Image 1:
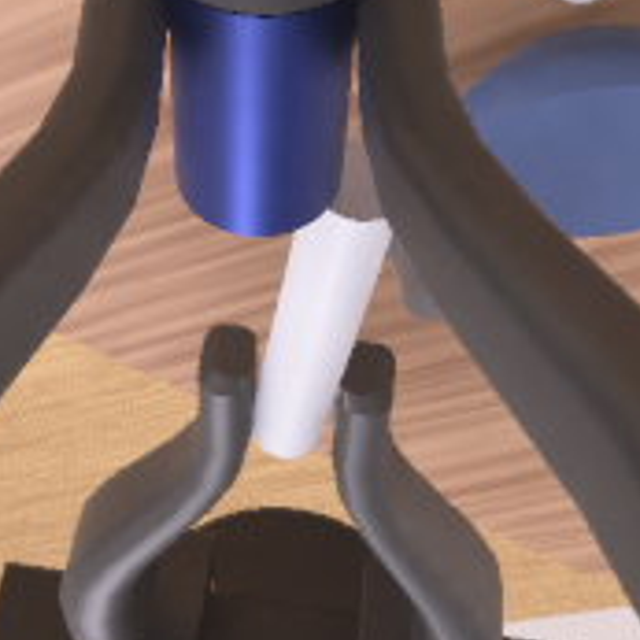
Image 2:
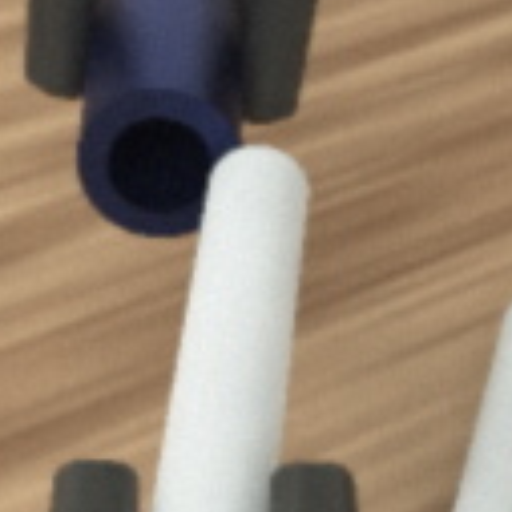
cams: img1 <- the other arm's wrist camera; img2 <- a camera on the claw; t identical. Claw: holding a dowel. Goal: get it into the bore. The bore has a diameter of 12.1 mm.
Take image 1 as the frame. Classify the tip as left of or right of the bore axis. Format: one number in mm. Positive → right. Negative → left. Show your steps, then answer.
Tip at (358, 179), bore at (258, 168)
Gap along the axis ≈ 1.8 mm
Pushed straight in, it lands at (359, 169)
Its miss has a component of 100.8 px right
Scale that way ≈ 8.88 px/mm
Offset = 100.8 / 8.88 = 11.4 mm
Answer: 11.4
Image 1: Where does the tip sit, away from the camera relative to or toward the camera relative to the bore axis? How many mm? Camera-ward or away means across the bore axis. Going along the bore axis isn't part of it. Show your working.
Image 1: tip at (358, 179), bore at (258, 168)
Image 2: tip at (259, 189), bore at (159, 166)
Let g be the gap along the axis, d the offset away from image 1's camera, and s the offset to the right in image 1
s ≈ 11.3 mm
In image 1 it looks 0.9 mm out along the axis: 0.64 g - 0.77 d + 0.05 s = 0.9
In image 2 it looks 1.7 mm out along the axis: 0.51 g + 0.86 d + 0.01 s = 1.7
Solving: g = 1.6 mm, d = 0.9 mm
Answer: Away, 0.9 mm
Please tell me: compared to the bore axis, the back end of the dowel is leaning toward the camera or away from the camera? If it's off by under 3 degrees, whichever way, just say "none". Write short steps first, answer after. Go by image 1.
Tip at (358, 179)
50 mm back along its center line: (301, 371)
If it were straight, that would be at (335, 406)
The difference has a component of 30.1 px away from the camera
At about 6.33 px/mm, that's 30.1 / 6.33 = 4.8 mm
Its back end leans asin(4.8 / 50) = 6° that way, so its tip points toward the camera
Answer: Away
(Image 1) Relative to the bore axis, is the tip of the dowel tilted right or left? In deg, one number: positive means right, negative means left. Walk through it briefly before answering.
Tip at (358, 179)
50 mm back along its center line: (301, 371)
If it were straight, that would be at (335, 406)
The difference has a component of 35.3 px left
At about 7.11 px/mm, that's 35.3 / 7.11 = 5.0 mm
Its back end leans asin(5.0 / 50) = 6° that way, so its tip points right
Answer: 6
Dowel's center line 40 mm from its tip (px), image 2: (222, 441)
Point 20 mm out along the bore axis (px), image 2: (154, 267)
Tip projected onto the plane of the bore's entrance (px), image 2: (258, 180)
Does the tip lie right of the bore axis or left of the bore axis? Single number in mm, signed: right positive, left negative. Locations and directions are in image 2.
11.2
